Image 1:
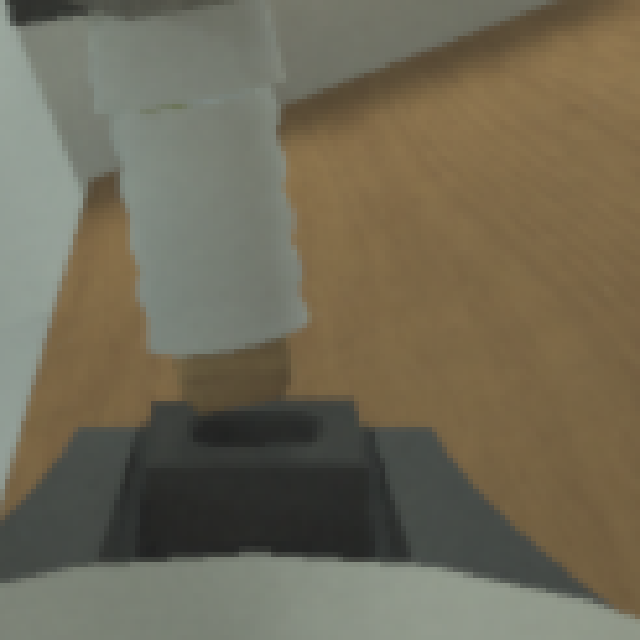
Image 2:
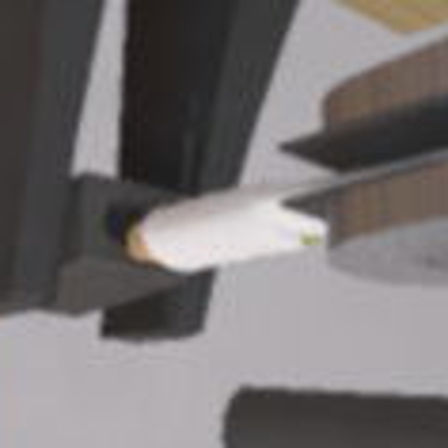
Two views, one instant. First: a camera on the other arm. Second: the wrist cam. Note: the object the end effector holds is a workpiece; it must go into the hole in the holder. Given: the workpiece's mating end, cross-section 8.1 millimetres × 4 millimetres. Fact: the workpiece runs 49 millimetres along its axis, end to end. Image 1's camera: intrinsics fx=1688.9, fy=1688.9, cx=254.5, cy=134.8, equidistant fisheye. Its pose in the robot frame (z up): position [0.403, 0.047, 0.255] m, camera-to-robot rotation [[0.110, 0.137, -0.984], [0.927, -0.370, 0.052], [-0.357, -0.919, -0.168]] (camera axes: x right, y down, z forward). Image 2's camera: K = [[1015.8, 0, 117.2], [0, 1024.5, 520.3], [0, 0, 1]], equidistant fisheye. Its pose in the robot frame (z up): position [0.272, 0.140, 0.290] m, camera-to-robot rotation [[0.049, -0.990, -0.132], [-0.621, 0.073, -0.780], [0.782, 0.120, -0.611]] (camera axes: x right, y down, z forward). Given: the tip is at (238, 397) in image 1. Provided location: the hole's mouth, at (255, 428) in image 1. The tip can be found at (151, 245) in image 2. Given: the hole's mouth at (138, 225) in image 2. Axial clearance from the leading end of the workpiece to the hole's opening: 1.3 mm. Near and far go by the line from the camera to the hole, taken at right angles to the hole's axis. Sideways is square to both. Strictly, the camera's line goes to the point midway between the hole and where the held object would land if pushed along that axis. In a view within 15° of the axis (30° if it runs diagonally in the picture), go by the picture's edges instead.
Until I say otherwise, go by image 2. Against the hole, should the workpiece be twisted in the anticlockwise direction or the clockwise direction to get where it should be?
clockwise

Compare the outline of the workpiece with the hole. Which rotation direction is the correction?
Clockwise

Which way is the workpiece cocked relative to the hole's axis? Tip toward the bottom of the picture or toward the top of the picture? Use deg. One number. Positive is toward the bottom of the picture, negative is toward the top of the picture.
-5

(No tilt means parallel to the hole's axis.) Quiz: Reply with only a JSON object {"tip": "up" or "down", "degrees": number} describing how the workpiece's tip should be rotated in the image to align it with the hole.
{"tip": "down", "degrees": 5}

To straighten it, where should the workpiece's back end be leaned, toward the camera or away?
It should be leaned toward the camera.

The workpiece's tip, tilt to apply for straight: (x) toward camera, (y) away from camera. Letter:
y

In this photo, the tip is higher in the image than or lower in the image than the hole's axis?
lower

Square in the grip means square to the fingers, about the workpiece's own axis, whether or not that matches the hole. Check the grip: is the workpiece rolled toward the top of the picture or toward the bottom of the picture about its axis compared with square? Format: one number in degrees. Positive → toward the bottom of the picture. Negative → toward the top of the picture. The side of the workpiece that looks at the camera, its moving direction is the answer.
+4
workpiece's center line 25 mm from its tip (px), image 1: (183, 54)
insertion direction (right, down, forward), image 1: [0.00, 0.96, 0.27]
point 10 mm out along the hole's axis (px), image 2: (187, 204)
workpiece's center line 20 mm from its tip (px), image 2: (280, 215)
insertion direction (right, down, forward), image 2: [-0.52, -0.01, 0.85]
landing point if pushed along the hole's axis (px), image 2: (145, 247)
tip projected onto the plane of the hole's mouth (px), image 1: (238, 413)
